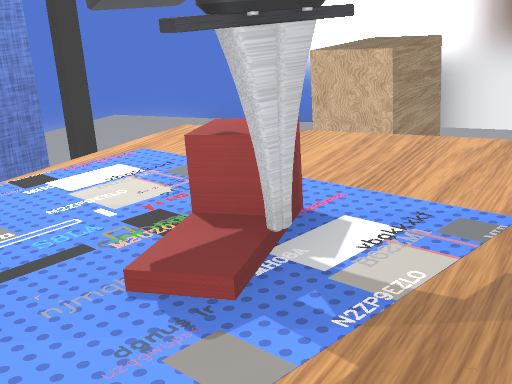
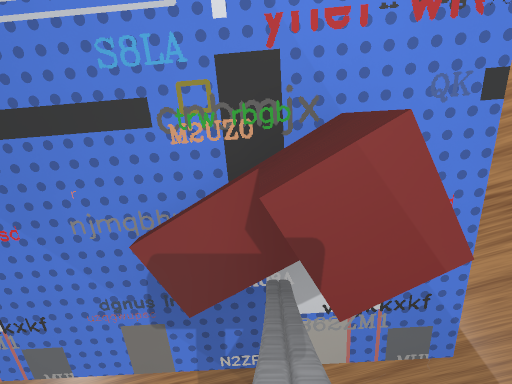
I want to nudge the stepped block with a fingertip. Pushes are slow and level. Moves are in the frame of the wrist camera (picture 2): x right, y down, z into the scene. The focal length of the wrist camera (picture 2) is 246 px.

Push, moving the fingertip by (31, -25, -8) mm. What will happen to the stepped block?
It slides, and turns counterclockwise by about 15° (seen from above).
